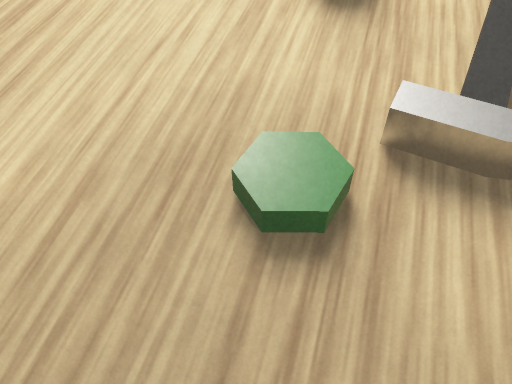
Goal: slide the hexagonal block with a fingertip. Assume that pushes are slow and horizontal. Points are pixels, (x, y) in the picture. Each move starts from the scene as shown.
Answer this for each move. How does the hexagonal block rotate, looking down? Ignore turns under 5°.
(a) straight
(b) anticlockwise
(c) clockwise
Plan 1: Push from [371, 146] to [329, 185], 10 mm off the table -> c
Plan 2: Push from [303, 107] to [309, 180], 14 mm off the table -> c
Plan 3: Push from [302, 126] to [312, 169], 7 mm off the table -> c
